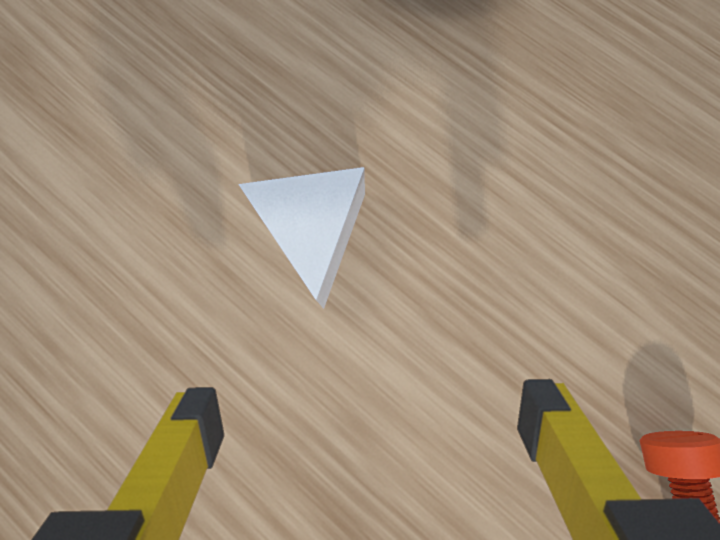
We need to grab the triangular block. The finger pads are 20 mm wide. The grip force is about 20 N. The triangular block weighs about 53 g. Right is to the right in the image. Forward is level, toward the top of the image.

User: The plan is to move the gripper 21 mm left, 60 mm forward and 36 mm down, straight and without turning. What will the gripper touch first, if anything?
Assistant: Nothing

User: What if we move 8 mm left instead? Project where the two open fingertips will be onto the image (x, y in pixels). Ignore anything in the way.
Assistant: [199, 412] and [497, 405]

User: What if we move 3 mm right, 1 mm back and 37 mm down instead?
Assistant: [254, 405] and [496, 399]
